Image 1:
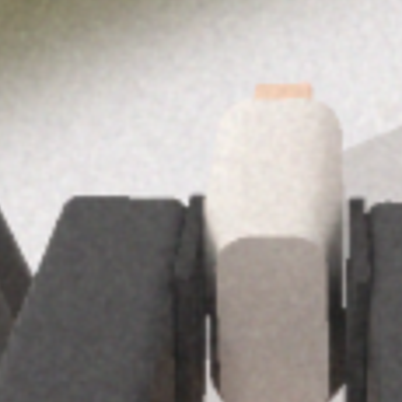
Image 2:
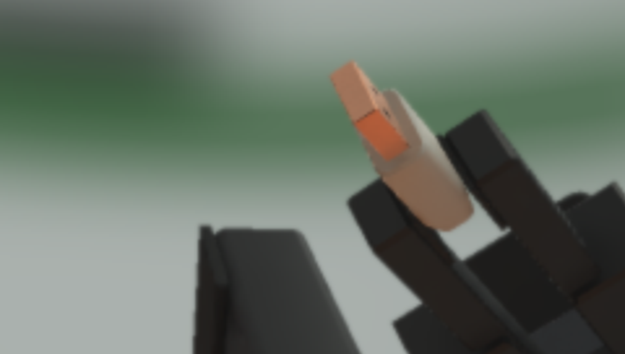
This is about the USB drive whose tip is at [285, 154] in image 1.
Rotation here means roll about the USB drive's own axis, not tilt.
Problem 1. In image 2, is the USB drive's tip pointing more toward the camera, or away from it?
toward
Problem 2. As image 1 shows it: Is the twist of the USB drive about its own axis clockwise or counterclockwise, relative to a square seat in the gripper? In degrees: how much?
counterclockwise, 2 deg
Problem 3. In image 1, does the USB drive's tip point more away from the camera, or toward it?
away
